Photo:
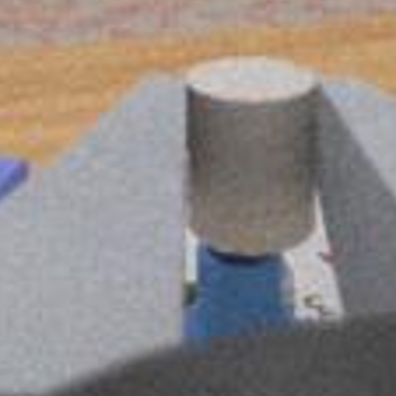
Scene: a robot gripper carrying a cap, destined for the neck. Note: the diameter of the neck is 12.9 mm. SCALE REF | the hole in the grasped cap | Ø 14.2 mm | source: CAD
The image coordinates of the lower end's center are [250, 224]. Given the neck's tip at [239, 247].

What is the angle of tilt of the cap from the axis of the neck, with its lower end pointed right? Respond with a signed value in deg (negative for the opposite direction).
1
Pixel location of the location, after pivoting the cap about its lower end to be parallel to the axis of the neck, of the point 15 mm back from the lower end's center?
[251, 123]
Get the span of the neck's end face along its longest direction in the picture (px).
86 px
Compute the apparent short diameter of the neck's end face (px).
41 px
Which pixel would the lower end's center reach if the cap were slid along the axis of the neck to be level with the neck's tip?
[250, 272]
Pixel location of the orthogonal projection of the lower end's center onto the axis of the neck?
[239, 201]
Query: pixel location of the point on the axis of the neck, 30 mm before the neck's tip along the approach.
[240, 53]
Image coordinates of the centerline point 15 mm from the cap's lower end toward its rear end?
[250, 123]
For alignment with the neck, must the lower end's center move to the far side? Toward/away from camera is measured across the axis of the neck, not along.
yes
